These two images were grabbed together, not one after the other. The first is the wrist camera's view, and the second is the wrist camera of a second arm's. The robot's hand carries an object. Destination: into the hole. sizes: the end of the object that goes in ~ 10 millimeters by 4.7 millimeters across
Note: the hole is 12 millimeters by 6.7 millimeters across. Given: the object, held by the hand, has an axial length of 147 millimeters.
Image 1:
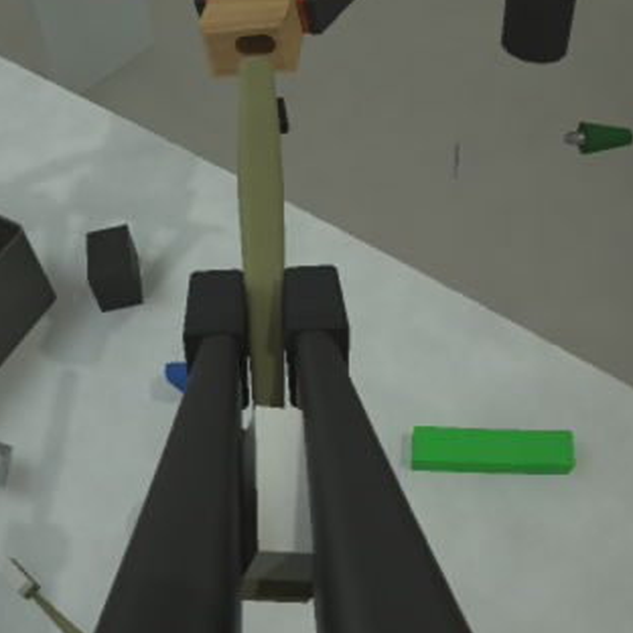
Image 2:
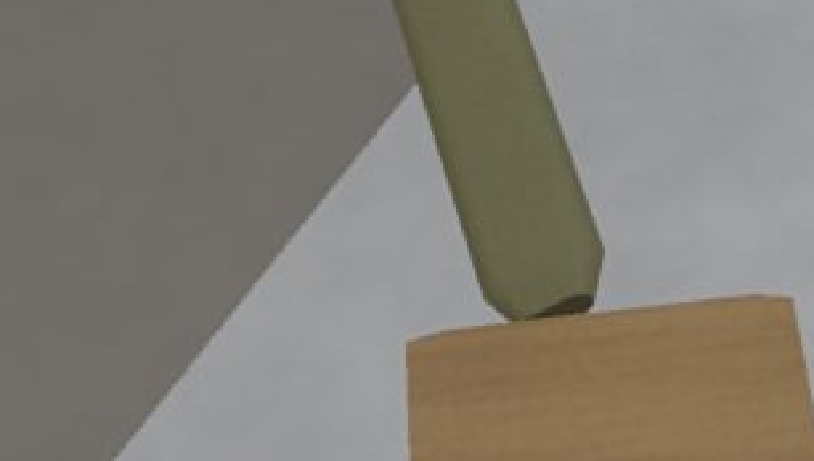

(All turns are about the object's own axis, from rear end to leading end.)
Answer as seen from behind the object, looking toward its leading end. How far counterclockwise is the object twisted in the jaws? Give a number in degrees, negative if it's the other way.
-14
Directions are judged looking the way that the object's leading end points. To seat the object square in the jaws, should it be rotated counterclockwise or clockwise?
counterclockwise
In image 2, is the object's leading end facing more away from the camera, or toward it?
toward
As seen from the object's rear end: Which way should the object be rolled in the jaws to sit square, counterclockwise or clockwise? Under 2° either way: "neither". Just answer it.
counterclockwise
